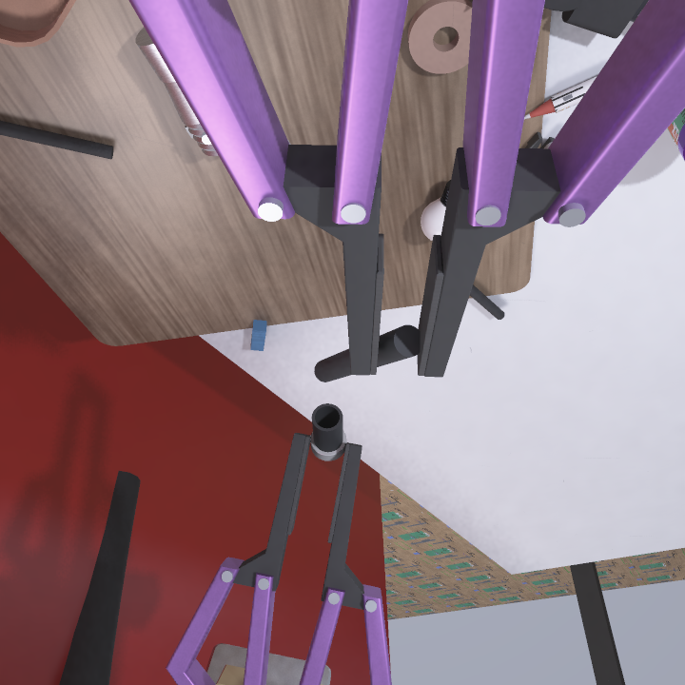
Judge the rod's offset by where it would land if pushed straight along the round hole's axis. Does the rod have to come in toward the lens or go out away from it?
in
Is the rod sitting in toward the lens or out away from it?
out
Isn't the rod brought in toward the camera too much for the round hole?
No
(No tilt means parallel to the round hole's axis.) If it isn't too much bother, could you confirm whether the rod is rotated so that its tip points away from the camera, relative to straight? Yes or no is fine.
Yes
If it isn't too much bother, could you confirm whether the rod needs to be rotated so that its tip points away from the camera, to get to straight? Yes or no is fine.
No
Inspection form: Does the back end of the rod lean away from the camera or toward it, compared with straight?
The back end leans 27° toward the camera.
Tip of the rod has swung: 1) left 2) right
1
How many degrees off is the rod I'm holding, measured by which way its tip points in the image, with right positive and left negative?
-17°
